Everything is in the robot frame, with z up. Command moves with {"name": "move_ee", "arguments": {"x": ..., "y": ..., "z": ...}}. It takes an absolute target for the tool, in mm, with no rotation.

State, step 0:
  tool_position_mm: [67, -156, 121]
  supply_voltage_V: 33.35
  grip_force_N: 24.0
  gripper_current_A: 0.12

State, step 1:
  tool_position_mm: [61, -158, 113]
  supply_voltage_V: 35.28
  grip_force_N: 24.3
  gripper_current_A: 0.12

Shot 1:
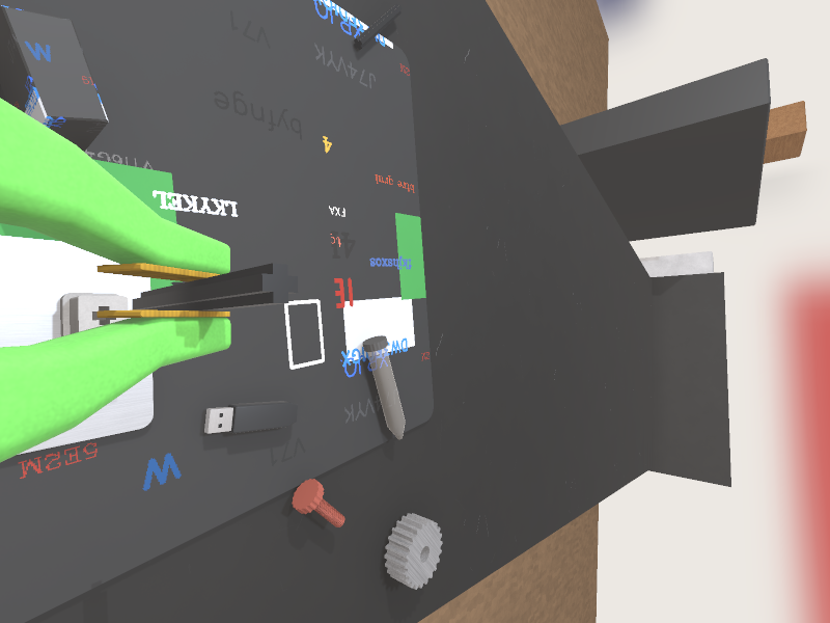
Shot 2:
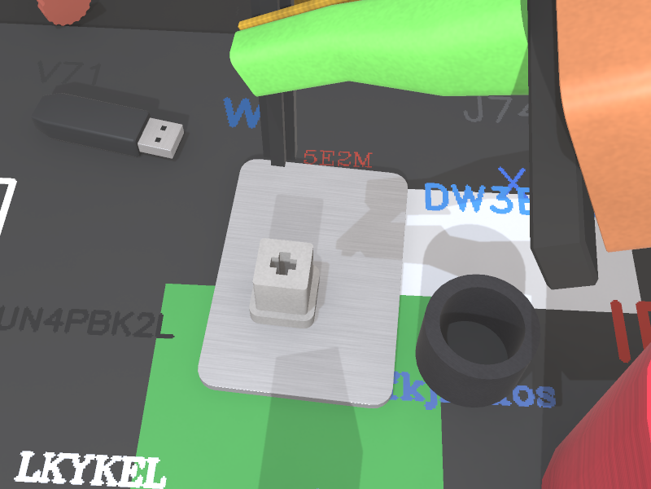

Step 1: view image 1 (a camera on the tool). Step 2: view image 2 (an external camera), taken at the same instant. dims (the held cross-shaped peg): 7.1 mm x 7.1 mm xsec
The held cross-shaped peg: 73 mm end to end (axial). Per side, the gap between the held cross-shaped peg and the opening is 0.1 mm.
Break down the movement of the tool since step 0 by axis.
[-6, -2, -8]
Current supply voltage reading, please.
35.28 V
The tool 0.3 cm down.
{"name": "move_ee", "arguments": {"x": 61, "y": -158, "z": 110}}
